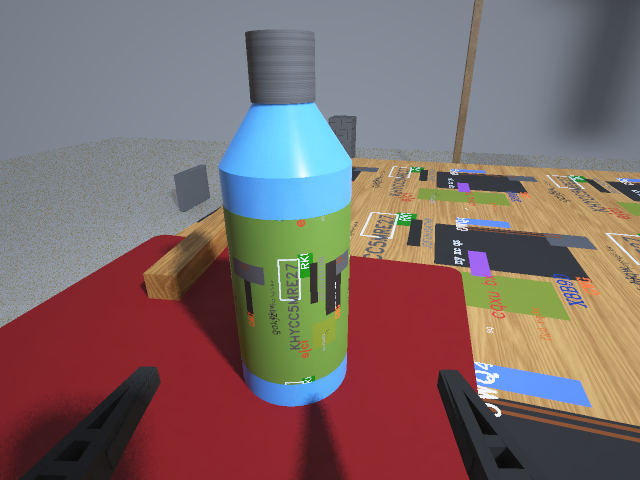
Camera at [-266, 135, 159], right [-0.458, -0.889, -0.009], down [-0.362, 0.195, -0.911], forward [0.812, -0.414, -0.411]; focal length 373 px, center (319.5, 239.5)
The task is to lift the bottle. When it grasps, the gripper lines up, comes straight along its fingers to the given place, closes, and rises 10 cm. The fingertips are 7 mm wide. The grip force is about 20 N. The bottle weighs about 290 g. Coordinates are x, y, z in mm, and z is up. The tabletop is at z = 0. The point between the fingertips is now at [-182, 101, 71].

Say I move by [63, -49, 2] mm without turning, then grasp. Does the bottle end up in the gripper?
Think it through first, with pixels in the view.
Open fingertips: [248, 256] and [423, 257]
Their height above the table: 74 mm
Way in: a finger hits the bottle at [240, 280].
Answer: No.

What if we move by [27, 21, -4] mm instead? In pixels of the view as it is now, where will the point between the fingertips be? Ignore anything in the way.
[213, 355]

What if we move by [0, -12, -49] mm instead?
[330, 463]
